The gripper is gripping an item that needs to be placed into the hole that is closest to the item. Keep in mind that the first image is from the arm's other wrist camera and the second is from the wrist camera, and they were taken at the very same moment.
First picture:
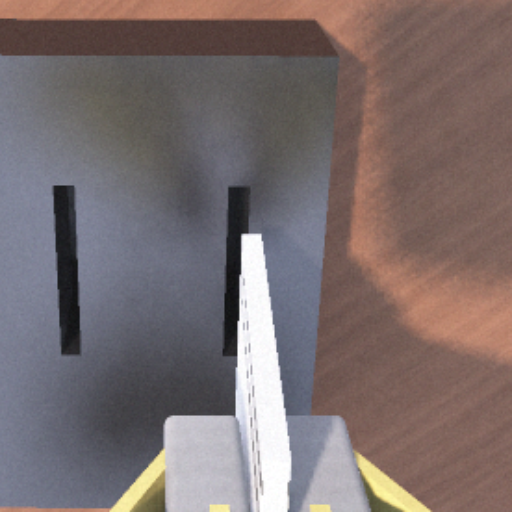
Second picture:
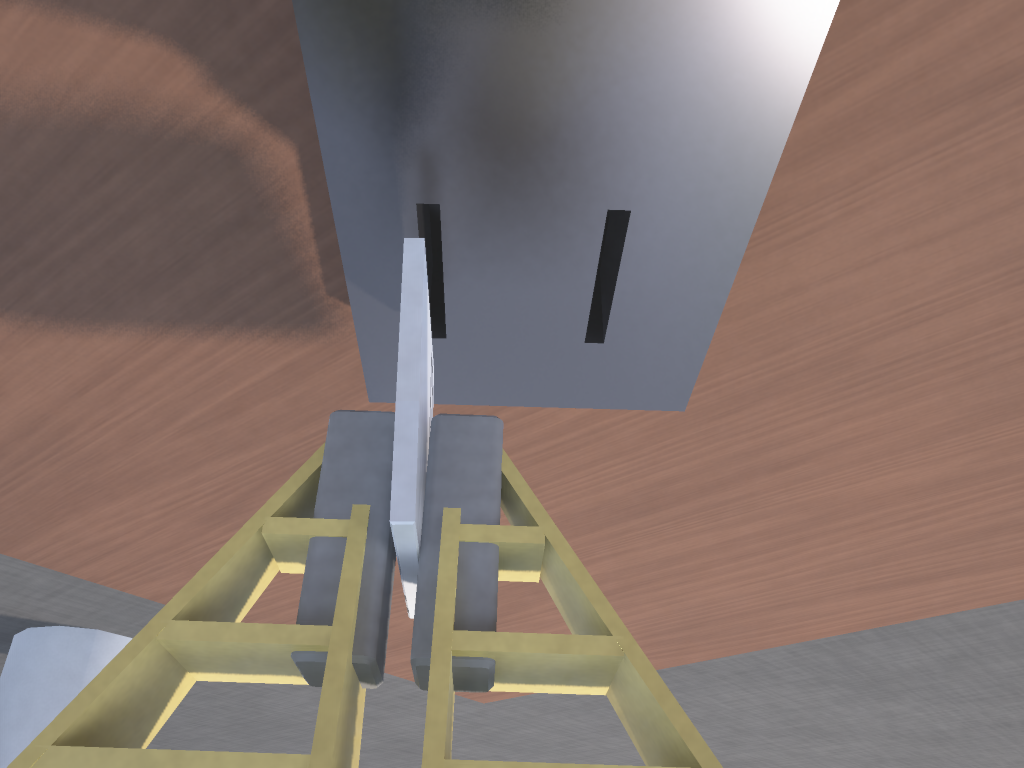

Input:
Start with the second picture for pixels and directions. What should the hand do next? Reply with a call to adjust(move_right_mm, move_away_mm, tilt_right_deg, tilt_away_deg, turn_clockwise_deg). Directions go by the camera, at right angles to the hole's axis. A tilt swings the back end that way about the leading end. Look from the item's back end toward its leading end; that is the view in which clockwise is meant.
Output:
adjust(1.1, 2.1, -2, 0, 0)
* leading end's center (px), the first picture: [247, 323]
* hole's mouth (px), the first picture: [235, 274]
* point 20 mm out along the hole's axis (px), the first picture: [252, 390]
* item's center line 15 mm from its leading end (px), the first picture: [255, 420]
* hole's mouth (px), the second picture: [432, 277]
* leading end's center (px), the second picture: [420, 309]
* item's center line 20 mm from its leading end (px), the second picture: [415, 464]
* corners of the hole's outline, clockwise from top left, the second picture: [416, 203], [439, 204], [446, 338], [426, 338]
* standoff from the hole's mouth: 6.7 mm
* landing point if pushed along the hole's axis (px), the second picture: [424, 265]
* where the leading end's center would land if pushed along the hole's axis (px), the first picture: [242, 289]
